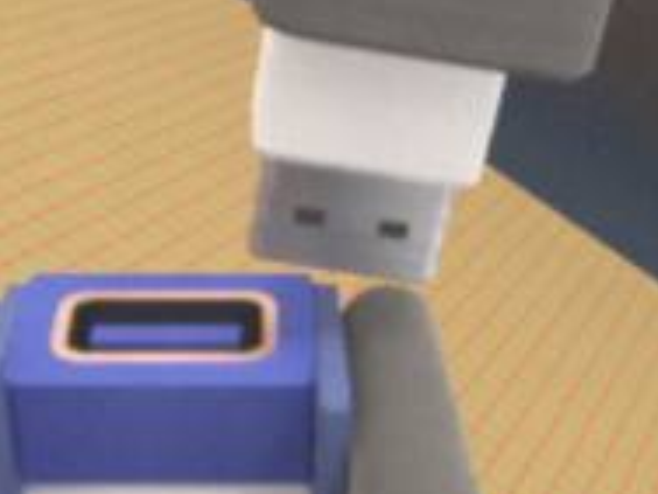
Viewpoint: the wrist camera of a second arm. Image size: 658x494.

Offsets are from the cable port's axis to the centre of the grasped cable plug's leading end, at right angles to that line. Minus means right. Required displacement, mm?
14.1 mm
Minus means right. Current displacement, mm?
-14.1 mm
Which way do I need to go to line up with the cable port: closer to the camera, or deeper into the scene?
Closer to the camera.
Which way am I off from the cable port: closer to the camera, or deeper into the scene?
Deeper into the scene.
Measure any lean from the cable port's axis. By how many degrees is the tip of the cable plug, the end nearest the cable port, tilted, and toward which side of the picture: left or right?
9.8° to the left
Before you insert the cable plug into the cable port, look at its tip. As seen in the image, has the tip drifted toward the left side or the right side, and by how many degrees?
The left side, 9.8 degrees
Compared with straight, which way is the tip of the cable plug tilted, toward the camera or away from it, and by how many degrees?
Toward the camera, 7.8°
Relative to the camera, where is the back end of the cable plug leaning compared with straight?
Away from the camera
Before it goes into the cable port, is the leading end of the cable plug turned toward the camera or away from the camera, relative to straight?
toward
